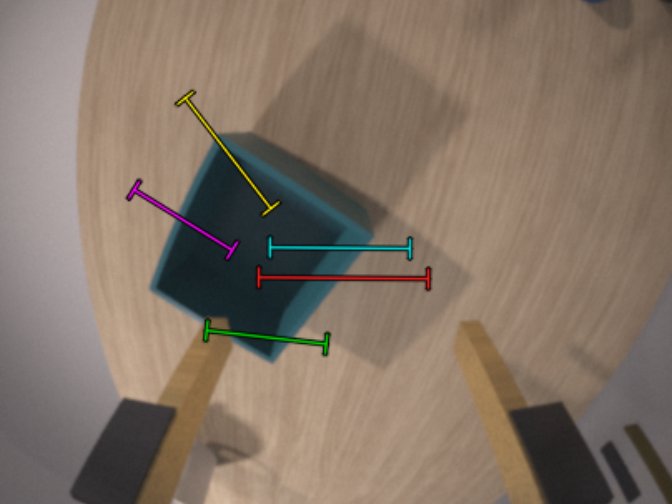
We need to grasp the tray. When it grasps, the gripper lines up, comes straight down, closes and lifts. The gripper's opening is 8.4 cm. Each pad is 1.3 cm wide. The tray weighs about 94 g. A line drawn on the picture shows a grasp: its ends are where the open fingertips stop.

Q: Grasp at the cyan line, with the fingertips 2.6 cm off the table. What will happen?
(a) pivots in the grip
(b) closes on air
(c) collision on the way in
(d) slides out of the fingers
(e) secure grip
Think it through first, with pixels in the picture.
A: Open fingertips: (270, 247) and (409, 248)
Way in: clear.
The fingers overlap it by 2.9 cm from their tips.
Width at the pads: 1.3 cm
Once gripped, the pads press on it head-on.
Weight: about 94 g
Center of mass: (260, 243), 5.2 cm horizontally from the middle of where it's gripped
The pads can hold that.
Answer: e
